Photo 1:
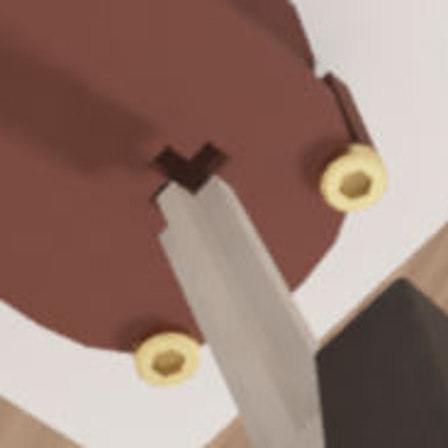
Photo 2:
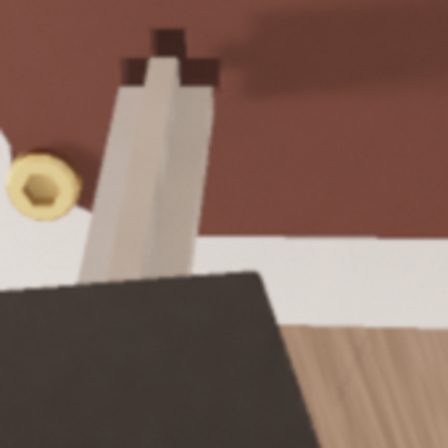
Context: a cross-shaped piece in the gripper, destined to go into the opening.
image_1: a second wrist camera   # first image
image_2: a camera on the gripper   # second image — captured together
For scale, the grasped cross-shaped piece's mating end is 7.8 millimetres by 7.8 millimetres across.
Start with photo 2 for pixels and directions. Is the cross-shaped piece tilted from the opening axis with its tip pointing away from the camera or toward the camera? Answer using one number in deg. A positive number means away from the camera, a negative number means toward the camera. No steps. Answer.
-8
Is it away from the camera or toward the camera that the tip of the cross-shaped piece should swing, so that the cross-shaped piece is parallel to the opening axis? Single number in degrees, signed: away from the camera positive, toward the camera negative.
8
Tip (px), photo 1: [194, 212]
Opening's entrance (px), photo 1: [188, 179]
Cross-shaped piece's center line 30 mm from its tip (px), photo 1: [285, 391]
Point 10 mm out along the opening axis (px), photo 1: [203, 238]
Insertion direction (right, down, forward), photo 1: [-0.15, -0.44, 0.89]
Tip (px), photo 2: [166, 97]
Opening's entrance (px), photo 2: [171, 74]
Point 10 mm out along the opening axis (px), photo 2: [160, 122]
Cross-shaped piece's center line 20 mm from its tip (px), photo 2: [142, 238]
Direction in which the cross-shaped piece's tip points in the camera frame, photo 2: [0.19, -0.45, 0.87]
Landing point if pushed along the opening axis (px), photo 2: [172, 72]
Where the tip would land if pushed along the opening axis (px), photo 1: [187, 180]
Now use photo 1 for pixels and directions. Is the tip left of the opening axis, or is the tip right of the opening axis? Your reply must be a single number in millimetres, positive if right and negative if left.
-0.2
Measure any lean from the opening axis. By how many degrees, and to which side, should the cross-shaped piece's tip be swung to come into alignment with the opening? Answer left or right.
7 degrees, right
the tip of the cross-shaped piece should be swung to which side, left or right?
right
